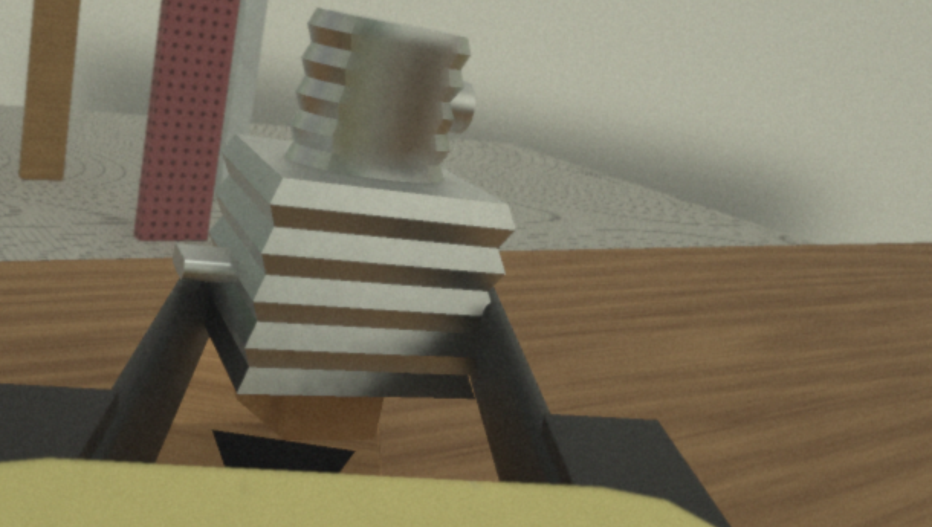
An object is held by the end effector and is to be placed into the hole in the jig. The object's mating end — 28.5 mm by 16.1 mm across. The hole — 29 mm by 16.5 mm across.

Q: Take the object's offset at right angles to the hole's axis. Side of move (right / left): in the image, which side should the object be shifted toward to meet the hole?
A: Left

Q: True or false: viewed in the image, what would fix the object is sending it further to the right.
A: False

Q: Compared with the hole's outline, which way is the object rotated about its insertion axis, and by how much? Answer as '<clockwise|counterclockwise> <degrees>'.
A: counterclockwise 19
